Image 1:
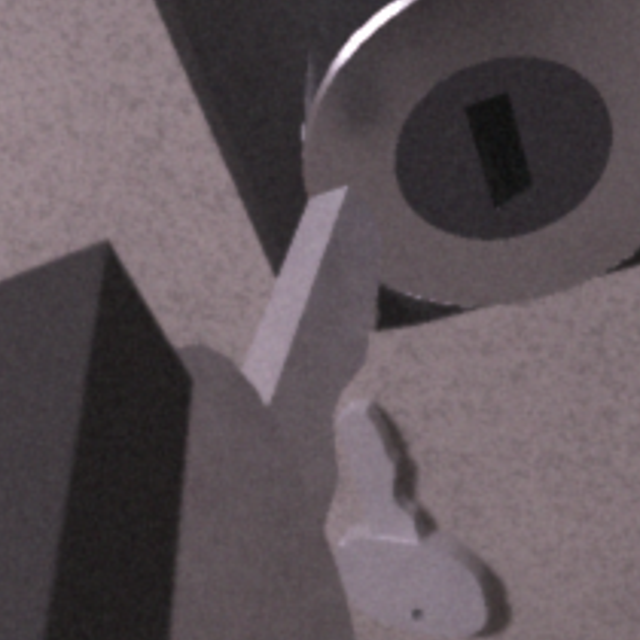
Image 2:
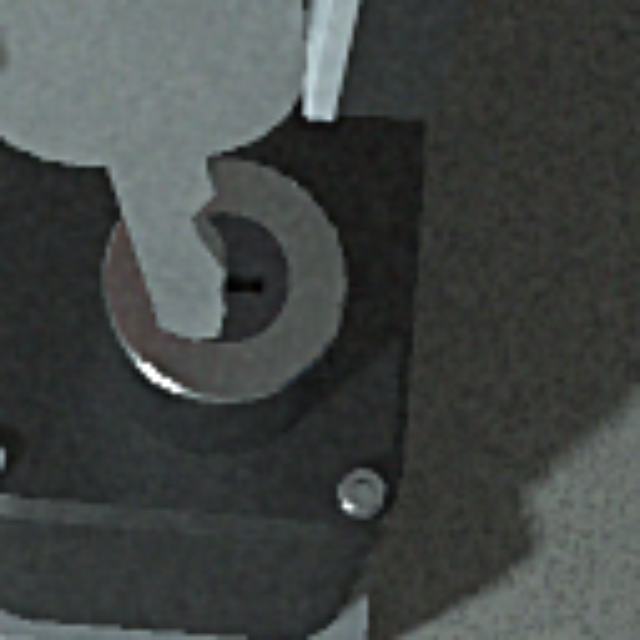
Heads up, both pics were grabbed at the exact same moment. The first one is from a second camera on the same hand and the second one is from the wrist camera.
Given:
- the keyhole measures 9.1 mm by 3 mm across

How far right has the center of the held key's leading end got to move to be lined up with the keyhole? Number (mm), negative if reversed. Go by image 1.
10.0
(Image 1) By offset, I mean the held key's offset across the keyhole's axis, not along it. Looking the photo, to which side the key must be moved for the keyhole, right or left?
Right
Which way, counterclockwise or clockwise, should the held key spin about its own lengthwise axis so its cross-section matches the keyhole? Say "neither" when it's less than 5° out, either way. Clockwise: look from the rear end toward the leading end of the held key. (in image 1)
neither
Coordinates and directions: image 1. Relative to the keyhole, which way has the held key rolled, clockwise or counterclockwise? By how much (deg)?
Counterclockwise, 3.1°
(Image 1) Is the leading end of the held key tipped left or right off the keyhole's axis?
Right
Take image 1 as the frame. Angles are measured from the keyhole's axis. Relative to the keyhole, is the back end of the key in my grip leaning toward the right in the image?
No
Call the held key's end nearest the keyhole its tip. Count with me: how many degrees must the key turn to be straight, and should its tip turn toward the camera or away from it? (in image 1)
10.1 degrees, toward the camera.
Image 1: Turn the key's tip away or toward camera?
toward
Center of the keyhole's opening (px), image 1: [501, 153]
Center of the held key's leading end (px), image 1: [357, 229]
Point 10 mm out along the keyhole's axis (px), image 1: [509, 237]
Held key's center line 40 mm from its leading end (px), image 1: [238, 586]
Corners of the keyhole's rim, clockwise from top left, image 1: [463, 106], [508, 91], [537, 197], [494, 210]
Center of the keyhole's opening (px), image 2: [225, 278]
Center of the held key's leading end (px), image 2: [205, 325]
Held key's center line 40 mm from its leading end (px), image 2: [138, 71]
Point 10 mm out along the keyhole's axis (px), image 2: [233, 219]
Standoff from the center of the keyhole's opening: 7.1 mm
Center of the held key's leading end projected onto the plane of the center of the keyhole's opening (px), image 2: [200, 361]
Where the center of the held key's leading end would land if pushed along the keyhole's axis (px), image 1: [358, 171]
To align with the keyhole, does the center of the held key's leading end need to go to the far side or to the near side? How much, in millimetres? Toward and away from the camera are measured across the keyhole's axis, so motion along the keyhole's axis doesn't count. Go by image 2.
Far side, 9.8 mm
